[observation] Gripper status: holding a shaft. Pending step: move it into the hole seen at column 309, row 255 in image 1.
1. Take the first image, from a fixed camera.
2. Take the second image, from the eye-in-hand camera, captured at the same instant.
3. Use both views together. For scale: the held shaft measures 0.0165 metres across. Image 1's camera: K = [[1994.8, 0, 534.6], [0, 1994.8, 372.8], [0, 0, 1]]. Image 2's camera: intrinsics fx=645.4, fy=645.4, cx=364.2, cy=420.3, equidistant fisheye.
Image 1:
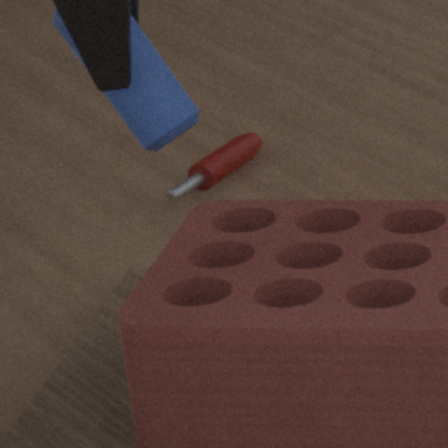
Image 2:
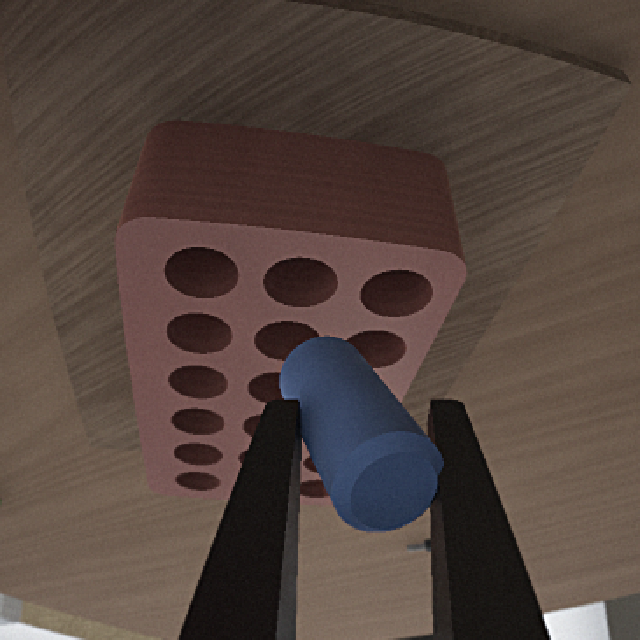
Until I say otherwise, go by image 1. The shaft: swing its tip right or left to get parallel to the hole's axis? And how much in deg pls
Left, 29.0°

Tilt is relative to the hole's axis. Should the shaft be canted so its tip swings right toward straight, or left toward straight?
Left

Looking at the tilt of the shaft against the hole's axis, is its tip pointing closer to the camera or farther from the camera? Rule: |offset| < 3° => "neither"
Closer

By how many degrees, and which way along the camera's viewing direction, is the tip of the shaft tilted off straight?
20.1° toward the camera

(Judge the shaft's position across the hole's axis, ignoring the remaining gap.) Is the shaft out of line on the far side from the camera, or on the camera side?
On the far side from the camera, 11.8 mm.

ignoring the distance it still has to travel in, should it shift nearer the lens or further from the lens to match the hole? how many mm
nearer the lens, 11.8 mm
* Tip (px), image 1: (176, 137)
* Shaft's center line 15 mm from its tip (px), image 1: (140, 86)
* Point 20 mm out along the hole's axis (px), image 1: (301, 180)
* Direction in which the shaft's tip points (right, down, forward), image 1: [0.56, 0.81, 0.17]
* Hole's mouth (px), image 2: (287, 341)
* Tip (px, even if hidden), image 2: (320, 373)
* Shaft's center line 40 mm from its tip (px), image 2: (392, 488)
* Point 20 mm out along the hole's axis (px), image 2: (285, 409)
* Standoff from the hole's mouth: 30.0 mm
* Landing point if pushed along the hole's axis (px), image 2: (319, 258)
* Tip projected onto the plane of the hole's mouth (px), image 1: (191, 249)
